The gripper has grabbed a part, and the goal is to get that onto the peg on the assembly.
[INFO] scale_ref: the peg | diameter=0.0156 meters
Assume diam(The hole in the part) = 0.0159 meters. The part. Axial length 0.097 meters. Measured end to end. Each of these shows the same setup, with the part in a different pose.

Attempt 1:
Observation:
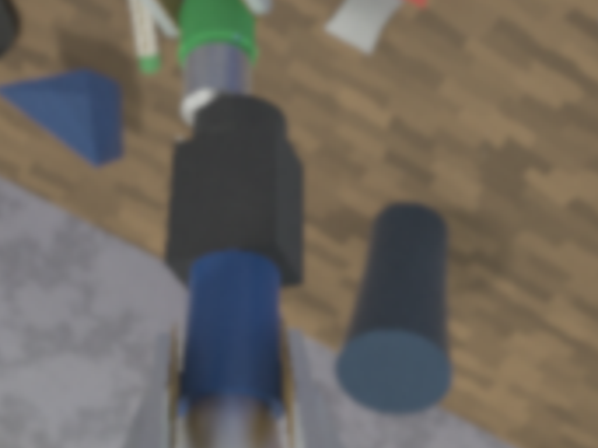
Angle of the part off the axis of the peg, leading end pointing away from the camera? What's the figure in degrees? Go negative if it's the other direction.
1
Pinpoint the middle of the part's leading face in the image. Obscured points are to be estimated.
(240, 123)
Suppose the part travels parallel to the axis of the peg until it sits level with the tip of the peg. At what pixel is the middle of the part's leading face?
(240, 117)
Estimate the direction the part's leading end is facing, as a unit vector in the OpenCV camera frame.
[0.03, -0.90, 0.44]

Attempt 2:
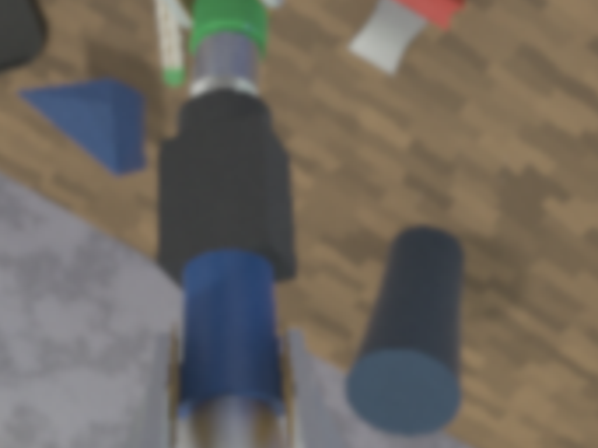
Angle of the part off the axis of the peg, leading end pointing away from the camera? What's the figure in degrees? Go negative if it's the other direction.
-3
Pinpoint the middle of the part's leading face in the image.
(224, 116)
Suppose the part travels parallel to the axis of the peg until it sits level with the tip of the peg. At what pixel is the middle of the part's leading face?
(226, 95)
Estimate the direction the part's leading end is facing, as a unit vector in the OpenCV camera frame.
[-0.02, -0.92, 0.40]

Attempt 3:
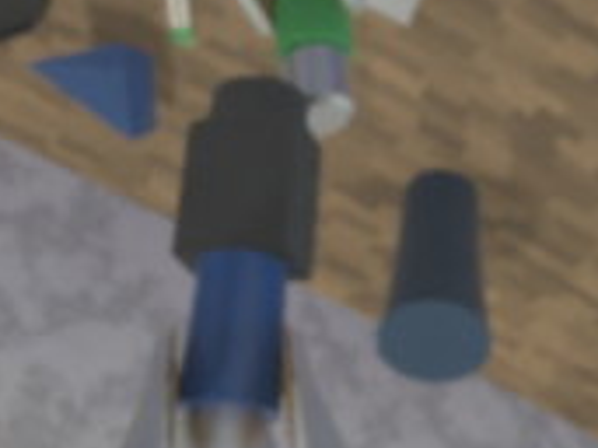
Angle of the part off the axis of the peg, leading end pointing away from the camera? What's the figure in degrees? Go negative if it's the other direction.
-4
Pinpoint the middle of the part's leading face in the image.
(260, 100)
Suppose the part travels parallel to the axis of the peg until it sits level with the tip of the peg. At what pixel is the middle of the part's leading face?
(260, 94)
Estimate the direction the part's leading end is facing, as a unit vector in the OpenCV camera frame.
[0.10, -0.95, 0.29]

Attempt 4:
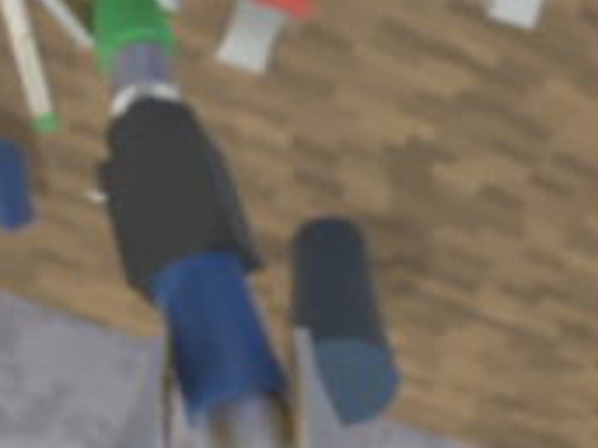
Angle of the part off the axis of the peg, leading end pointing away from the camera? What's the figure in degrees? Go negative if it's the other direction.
-4
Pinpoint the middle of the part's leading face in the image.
(150, 129)
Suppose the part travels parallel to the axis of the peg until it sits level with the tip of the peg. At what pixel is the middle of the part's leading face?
(147, 113)
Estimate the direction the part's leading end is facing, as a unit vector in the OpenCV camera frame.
[-0.28, -0.87, 0.40]

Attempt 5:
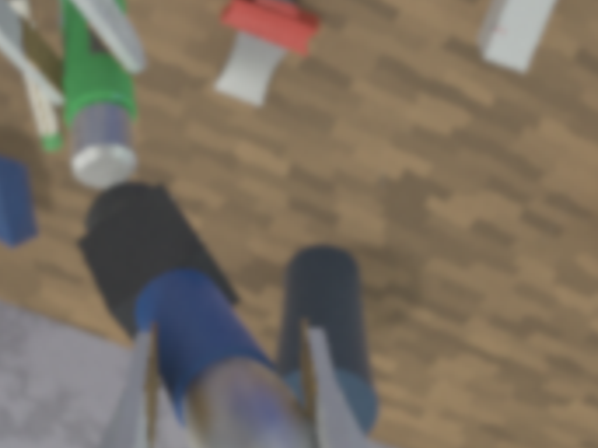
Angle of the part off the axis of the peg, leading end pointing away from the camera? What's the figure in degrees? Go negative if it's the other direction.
23
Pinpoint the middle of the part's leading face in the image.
(127, 219)
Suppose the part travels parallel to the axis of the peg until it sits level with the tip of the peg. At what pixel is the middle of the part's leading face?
(123, 181)
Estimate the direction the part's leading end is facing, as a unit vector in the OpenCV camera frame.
[-0.35, -0.57, 0.74]

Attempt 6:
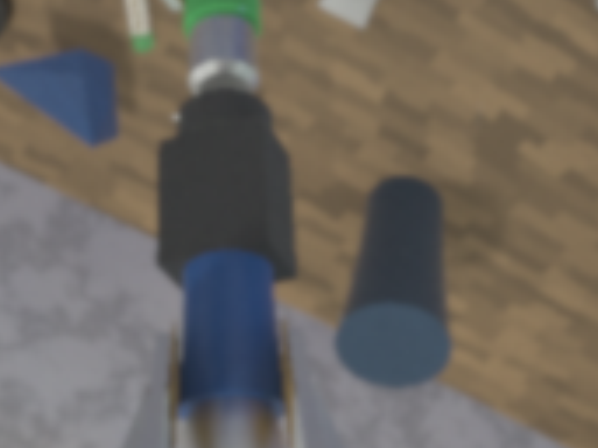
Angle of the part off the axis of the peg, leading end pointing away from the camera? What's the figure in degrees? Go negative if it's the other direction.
0
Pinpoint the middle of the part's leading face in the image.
(224, 116)
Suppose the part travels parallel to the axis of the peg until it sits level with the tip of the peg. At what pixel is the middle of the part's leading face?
(223, 88)
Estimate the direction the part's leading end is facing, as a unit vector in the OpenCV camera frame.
[-0.02, -0.92, 0.40]
